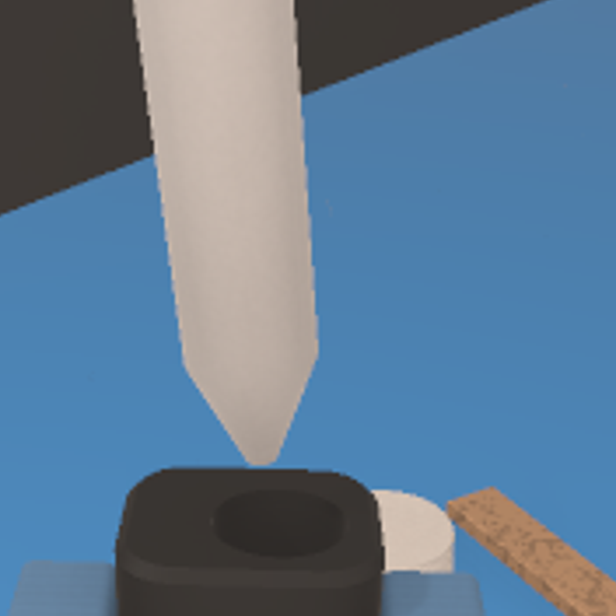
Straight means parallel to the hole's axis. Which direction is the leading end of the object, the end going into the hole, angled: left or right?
right
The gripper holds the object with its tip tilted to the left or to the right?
The tip is tilted to the right.
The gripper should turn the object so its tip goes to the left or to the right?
So the tip goes to the left.
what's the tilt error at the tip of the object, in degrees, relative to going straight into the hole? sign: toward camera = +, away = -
-6°
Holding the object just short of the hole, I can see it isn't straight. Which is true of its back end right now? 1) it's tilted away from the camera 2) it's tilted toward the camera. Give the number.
2
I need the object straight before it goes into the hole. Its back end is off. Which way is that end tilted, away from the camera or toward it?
Toward the camera.
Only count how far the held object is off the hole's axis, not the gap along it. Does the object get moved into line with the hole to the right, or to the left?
right
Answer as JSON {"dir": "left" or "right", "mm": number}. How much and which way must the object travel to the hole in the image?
{"dir": "right", "mm": 2.1}
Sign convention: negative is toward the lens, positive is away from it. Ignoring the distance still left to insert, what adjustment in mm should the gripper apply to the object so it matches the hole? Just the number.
-1.9
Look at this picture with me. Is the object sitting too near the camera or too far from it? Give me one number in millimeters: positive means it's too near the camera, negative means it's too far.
-1.9 mm
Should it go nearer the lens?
Yes
